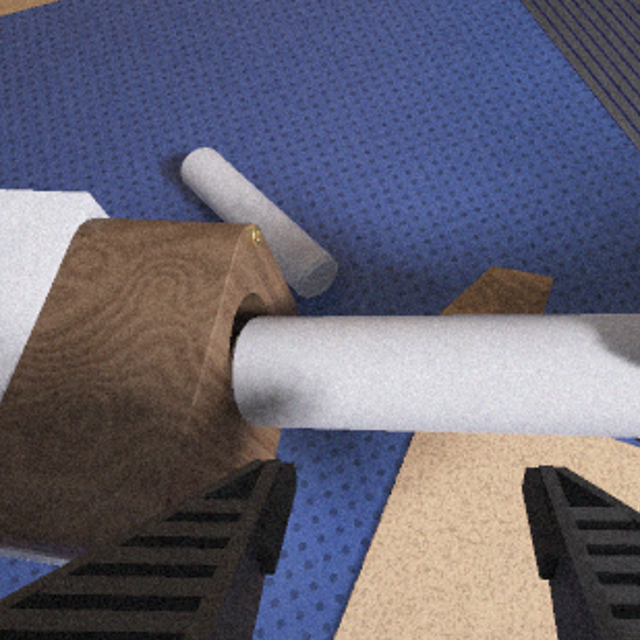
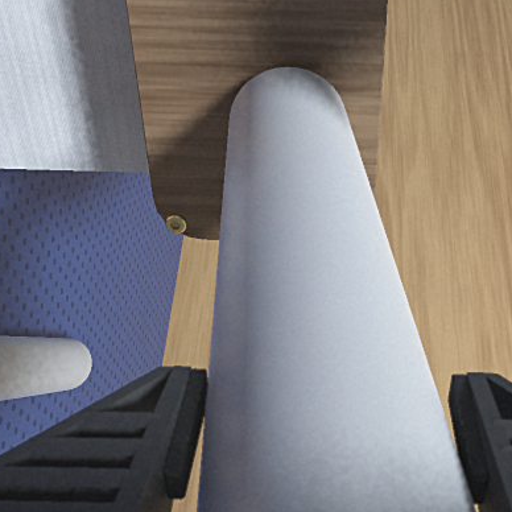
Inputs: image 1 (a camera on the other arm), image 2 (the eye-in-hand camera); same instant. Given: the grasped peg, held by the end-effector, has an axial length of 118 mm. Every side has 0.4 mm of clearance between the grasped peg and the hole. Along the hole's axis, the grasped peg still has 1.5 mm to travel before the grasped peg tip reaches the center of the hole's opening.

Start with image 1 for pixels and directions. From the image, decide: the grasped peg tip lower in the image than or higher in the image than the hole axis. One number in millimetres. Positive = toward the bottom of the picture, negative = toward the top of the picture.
+6
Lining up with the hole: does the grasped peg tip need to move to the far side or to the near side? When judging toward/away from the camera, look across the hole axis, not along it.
far side
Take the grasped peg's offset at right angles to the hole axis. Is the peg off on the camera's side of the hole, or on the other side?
the camera's side
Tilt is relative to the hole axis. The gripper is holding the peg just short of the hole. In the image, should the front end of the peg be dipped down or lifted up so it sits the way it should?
up
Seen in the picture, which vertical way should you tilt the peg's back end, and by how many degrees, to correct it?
Down, 3°
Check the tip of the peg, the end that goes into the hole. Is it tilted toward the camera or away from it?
Away from it
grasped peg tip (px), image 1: (253, 371)
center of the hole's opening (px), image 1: (252, 348)
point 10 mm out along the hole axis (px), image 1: (290, 350)
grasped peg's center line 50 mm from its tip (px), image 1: (450, 373)
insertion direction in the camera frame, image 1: [-1.00, -0.06, 0.07]
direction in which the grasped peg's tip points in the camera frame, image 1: [-0.98, 0.00, 0.18]
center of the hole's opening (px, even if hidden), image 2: (290, 143)
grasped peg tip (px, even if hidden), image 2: (288, 121)
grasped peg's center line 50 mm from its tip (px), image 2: (301, 230)
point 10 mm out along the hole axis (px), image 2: (287, 161)
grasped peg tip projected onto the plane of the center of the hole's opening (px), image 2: (288, 119)
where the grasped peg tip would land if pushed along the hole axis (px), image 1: (247, 371)
